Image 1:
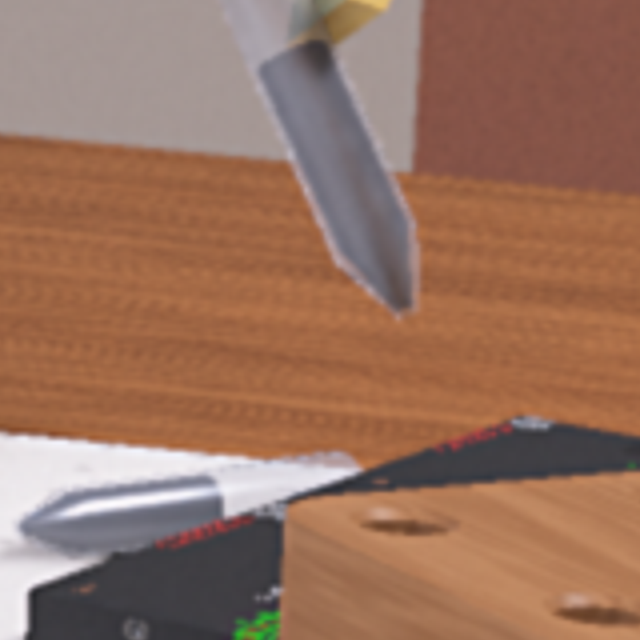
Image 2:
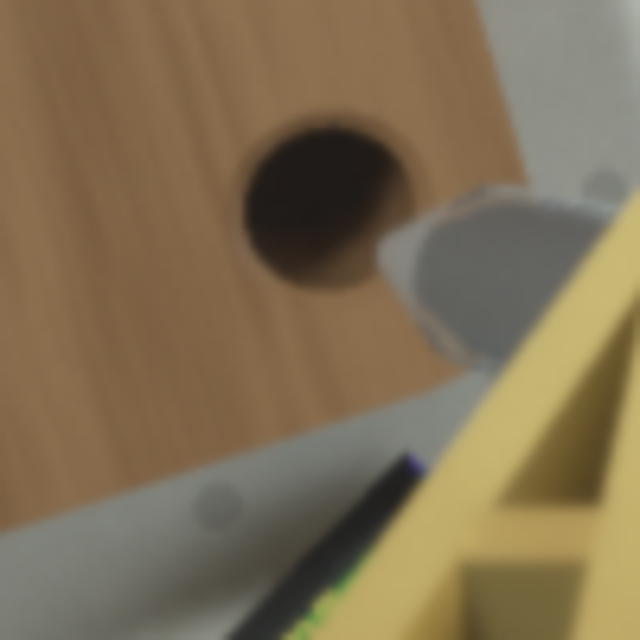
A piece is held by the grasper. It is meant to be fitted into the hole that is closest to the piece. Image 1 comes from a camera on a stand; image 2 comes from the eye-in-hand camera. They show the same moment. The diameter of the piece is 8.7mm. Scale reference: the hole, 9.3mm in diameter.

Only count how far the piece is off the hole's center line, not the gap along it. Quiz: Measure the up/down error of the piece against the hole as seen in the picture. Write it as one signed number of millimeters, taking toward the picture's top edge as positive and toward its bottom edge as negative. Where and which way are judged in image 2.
+1.1 mm
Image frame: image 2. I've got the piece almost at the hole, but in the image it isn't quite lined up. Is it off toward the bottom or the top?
top
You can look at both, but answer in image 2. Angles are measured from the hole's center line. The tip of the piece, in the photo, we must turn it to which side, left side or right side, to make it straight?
right
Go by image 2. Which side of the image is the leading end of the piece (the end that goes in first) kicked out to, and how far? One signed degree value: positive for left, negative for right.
28°
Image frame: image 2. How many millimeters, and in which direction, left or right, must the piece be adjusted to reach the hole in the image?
1.2 mm, left
